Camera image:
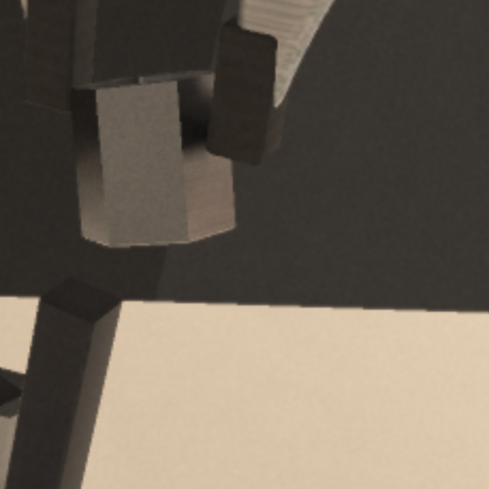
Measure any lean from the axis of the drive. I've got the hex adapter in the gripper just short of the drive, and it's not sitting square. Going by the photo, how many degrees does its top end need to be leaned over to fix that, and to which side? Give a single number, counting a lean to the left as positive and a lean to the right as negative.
-16°
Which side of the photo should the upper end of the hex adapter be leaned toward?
The right.
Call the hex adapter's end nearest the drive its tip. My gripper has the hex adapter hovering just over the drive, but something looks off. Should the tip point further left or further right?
Further left.
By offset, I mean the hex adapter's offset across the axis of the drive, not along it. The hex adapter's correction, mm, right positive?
-8.6 mm
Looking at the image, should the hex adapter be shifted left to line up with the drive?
Yes
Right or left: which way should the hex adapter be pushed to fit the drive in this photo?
It should be pushed to the left.
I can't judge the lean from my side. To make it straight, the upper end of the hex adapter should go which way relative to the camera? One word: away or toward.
toward
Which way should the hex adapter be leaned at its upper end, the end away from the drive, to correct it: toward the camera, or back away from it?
Toward the camera
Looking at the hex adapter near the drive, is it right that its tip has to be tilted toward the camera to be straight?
No
